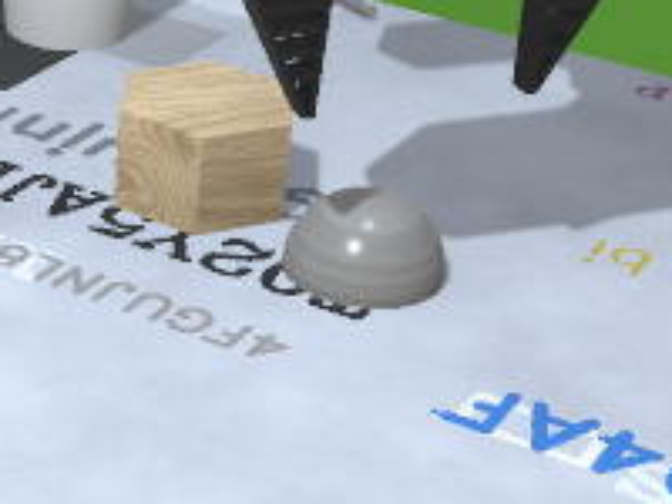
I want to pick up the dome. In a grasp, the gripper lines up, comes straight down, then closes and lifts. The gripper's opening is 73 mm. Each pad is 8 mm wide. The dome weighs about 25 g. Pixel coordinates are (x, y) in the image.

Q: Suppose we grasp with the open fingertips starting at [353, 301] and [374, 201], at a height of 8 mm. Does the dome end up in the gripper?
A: Yes.
